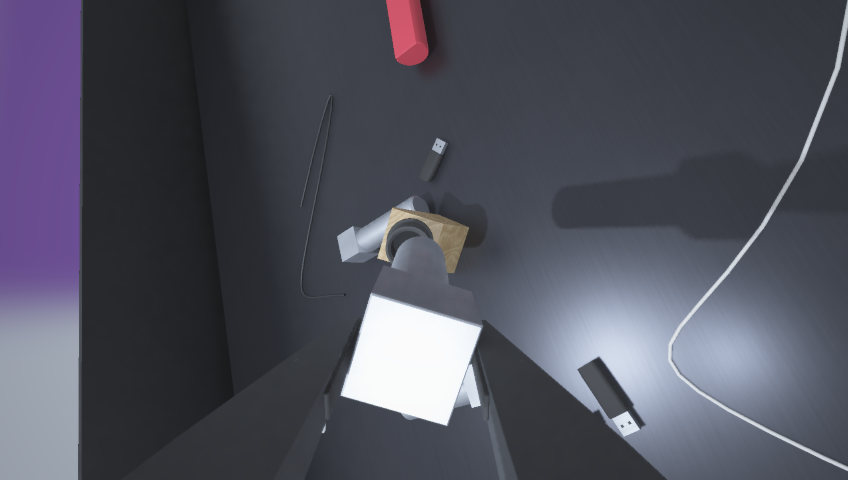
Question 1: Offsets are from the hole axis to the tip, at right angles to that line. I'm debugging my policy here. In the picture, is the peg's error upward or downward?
Upward
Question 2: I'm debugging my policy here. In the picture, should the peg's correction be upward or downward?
Downward
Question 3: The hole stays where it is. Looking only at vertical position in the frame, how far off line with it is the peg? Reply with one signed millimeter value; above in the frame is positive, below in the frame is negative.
+11.4 mm
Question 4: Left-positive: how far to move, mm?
10.5 mm
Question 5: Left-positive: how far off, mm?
-10.5 mm
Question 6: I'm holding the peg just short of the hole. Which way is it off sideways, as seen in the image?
Right.
